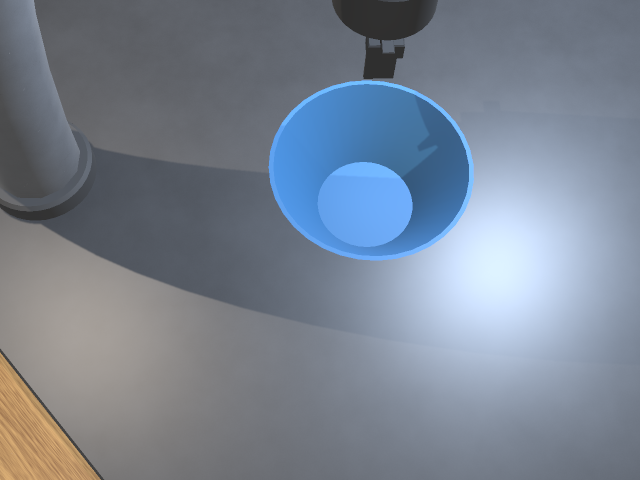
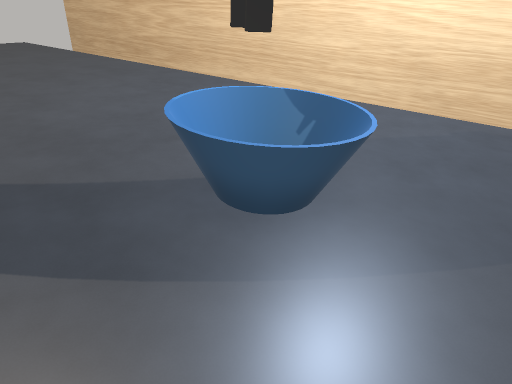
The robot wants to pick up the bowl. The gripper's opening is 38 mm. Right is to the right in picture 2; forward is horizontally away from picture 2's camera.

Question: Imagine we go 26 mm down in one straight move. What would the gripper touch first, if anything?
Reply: Nothing
